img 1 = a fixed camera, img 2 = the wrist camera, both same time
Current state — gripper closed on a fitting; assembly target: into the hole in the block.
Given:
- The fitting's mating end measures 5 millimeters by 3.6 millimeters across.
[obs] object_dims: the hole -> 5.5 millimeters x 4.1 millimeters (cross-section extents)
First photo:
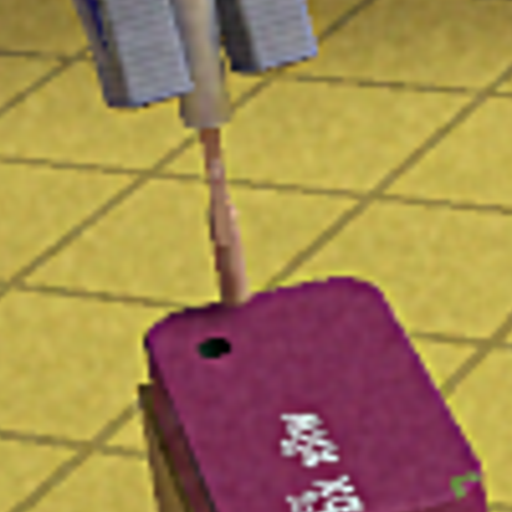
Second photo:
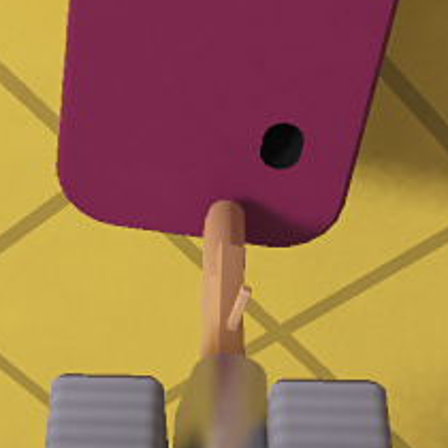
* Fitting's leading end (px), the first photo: (235, 296)
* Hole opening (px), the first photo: (214, 348)
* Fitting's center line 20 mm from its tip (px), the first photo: (211, 146)
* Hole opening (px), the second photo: (281, 146)
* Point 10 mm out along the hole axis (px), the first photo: (202, 272)
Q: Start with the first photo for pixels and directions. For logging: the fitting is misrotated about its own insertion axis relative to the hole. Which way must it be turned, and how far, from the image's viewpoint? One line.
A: counterclockwise 8 degrees
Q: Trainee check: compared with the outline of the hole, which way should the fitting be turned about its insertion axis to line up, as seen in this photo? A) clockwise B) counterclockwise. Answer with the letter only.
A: B
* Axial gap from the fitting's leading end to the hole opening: 2.1 mm
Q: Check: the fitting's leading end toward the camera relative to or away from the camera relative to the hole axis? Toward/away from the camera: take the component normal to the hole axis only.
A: Away
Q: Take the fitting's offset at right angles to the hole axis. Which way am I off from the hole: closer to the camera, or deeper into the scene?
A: Deeper into the scene.
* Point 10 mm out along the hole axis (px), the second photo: (285, 206)
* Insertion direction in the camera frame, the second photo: [0.10, -0.53, 0.84]
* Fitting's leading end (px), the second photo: (224, 218)
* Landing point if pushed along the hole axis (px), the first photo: (237, 312)
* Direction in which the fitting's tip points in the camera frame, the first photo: [0.12, 0.93, 0.34]
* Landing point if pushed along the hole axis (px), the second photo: (224, 206)
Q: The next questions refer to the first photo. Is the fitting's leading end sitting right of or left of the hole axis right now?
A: Right
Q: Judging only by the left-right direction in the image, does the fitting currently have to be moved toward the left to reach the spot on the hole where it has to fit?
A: Yes
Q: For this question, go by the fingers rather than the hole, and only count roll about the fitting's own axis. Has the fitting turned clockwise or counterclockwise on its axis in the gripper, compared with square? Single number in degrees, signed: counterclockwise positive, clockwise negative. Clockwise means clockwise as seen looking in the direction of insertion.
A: -16
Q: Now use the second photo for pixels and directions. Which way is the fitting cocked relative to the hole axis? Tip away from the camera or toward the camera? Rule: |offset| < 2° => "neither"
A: neither
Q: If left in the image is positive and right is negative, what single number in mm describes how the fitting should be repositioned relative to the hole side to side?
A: -5.9 mm
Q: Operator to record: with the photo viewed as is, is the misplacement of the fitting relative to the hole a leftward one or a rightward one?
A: Leftward
